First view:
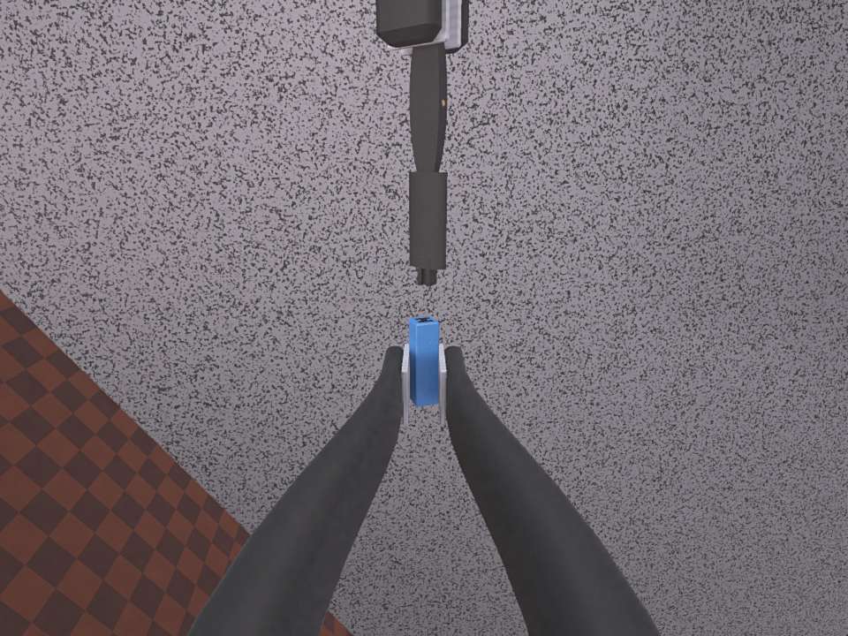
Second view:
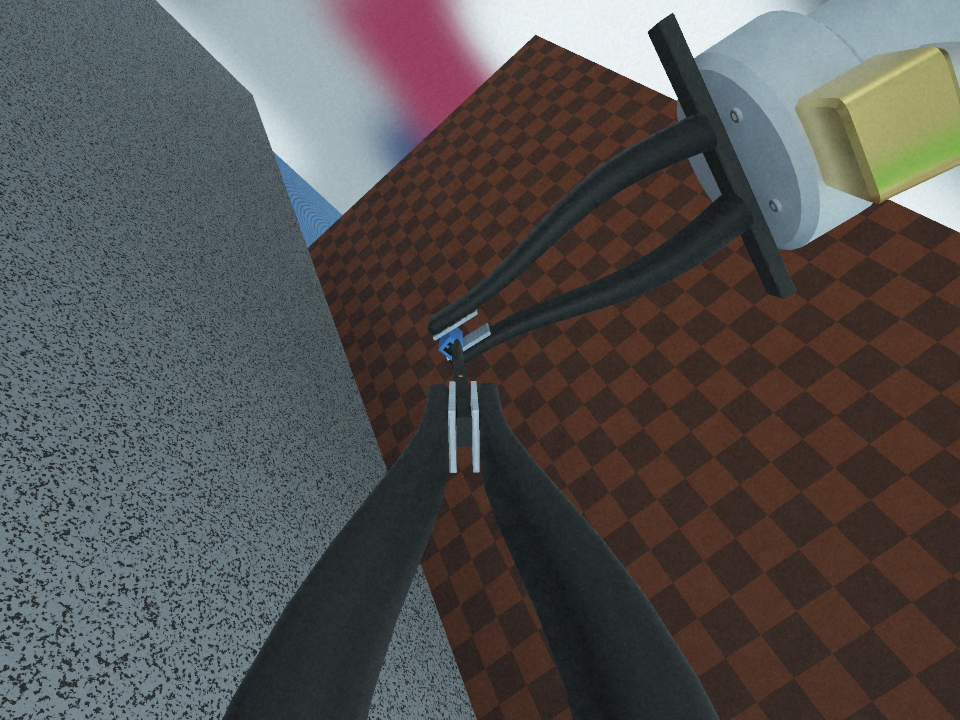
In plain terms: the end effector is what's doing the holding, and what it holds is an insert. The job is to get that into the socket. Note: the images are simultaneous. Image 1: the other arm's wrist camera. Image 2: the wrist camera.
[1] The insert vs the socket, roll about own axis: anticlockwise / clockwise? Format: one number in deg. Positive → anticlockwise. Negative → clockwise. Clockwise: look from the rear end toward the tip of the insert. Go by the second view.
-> +40
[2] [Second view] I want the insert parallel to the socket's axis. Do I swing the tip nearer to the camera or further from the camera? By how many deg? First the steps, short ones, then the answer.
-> If it were straight, the insert would be seen about 16° from end-on
It's seen about 15° from end-on
Its rear end leans 16 - 15 = 1° nearer to the camera, so its tip points further from the camera
Answer: 1° nearer
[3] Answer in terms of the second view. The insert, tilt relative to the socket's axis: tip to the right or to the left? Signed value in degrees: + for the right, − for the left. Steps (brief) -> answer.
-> Tip at (456, 350)
50 mm back along its center line: (461, 398)
If it were straight, that would be at (456, 403)
The difference has a component of 5.2 px to the right
At about 3.78 px/mm, that's 5.2 / 3.78 = 1.4 mm
Its rear end leans asin(1.4 / 50) = 2° that way, so its tip points to the left
Answer: -2
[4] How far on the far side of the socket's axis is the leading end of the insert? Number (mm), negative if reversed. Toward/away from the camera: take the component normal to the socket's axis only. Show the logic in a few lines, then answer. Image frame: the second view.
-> The second view: tip at (456, 350), socket at (450, 349)
The first view: tip at (427, 284), socket at (423, 319)
Let g be the gap along the axis, d the offset away from the second view's camera, and s the offset to the right in the second view
s ≈ 2.3 mm
In the second view it looks 0.3 mm out along the axis: 0.28 g + 0.96 d - 0.02 s = 0.3
In the first view it looks 9.2 mm out along the axis: 0.96 g + 0.16 d - 0.23 s = 9.2
Solving: g = 10.6 mm, d = -2.7 mm
Answer: -2.7
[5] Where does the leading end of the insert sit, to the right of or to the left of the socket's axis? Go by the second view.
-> Right
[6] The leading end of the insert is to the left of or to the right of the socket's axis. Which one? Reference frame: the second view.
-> Right
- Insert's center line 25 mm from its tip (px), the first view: (427, 184)
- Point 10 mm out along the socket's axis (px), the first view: (423, 283)
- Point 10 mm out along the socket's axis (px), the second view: (450, 356)
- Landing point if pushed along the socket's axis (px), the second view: (457, 342)
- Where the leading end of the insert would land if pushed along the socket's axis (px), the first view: (427, 323)
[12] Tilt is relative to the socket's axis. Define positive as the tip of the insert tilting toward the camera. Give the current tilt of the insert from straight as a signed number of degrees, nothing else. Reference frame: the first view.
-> -2
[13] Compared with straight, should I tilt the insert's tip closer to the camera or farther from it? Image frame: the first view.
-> Closer to the camera.
